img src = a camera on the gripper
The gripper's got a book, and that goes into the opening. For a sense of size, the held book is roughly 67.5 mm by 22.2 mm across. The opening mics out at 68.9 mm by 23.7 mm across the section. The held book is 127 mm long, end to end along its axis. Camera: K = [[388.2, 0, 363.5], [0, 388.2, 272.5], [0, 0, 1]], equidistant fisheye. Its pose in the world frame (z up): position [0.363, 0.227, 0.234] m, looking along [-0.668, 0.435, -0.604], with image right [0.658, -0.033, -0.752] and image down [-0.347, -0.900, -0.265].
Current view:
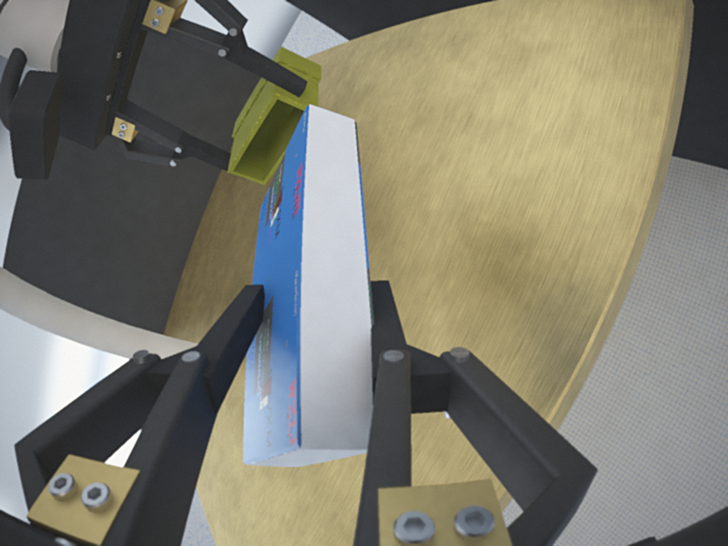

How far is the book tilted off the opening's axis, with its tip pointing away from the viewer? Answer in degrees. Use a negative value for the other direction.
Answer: 2
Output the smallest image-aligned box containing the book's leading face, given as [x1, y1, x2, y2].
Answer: [263, 105, 353, 214]
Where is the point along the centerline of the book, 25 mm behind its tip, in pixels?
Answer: (301, 206)
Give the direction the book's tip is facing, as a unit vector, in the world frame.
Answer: [-0.10, 0.99, -0.04]
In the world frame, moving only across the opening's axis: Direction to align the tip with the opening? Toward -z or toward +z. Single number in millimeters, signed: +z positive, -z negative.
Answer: -3.6
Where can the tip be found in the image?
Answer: (303, 166)
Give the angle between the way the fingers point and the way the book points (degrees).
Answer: 38
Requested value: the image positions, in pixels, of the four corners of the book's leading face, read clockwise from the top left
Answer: (309, 105), (353, 120), (299, 214), (263, 205)
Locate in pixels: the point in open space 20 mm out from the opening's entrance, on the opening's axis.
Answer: (266, 165)
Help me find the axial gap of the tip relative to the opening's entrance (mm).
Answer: 62.9
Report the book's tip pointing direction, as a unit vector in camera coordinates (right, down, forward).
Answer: [-0.06, -0.85, 0.52]
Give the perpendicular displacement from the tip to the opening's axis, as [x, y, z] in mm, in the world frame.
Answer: [-45.8, -4.1, -3.6]
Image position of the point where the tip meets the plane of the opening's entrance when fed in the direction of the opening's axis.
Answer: (304, 93)
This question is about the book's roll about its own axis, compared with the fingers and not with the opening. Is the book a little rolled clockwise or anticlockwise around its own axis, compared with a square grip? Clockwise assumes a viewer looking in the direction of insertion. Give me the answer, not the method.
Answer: clockwise
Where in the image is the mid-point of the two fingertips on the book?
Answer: (316, 297)
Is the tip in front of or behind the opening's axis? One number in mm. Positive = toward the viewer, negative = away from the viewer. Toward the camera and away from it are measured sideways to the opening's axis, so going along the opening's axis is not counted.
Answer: 41.8
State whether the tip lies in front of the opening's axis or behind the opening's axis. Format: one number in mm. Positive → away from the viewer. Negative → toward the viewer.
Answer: -41.8
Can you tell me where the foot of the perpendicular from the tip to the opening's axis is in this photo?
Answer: (262, 219)
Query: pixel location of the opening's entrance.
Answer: (269, 144)
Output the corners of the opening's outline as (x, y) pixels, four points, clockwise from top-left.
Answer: (277, 99), (311, 114), (263, 181), (232, 171)
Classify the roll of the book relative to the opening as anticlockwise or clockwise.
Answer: anticlockwise
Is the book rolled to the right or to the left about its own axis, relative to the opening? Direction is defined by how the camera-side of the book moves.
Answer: left
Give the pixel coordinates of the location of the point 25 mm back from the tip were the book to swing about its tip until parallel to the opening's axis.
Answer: (302, 207)
